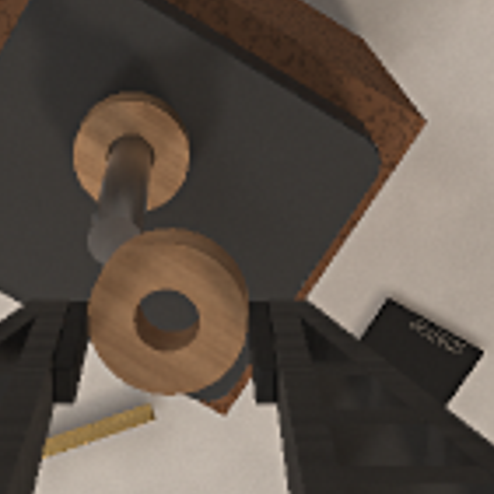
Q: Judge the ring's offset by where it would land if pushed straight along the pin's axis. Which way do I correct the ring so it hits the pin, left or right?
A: left
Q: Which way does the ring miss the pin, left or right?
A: right
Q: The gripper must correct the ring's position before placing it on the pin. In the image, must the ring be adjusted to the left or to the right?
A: To the left
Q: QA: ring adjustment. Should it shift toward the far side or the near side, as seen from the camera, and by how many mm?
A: Near side, 3.0 mm
